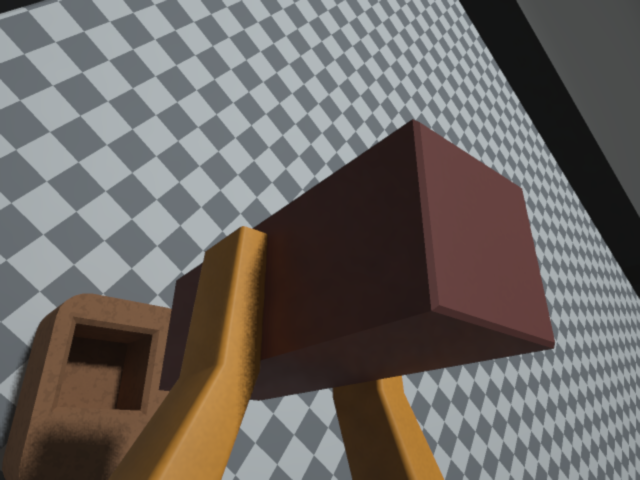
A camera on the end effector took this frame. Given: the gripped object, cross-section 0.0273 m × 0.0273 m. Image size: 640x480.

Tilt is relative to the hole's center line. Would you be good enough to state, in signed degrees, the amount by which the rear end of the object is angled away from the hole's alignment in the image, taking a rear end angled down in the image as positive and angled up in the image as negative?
-3°

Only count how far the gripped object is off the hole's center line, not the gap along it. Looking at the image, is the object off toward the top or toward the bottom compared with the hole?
It's off toward the bottom of the image.

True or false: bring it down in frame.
False

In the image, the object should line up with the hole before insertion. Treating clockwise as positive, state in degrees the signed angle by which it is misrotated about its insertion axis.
+2°

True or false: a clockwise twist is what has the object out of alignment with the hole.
True

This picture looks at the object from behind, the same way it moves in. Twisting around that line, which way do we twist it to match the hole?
Counterclockwise.
